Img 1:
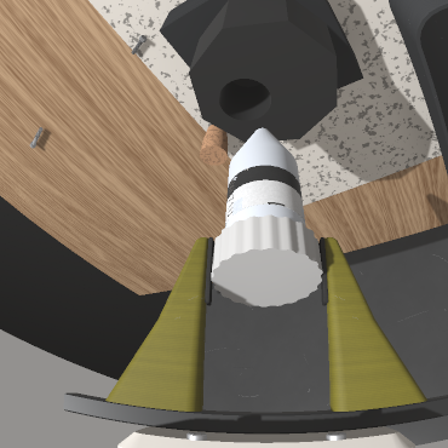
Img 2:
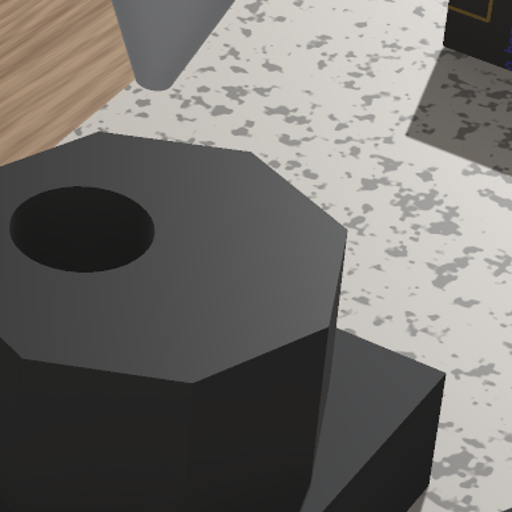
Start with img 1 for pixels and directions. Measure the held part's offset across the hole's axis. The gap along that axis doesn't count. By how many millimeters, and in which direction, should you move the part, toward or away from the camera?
9.3 mm away from the camera
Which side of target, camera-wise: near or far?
Near.
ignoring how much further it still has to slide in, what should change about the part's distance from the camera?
make it farther
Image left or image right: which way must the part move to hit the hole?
Image left
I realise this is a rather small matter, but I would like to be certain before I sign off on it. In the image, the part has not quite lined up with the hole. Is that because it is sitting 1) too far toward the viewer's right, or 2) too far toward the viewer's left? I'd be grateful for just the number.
1
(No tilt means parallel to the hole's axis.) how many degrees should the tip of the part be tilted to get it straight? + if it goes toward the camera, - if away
+6°
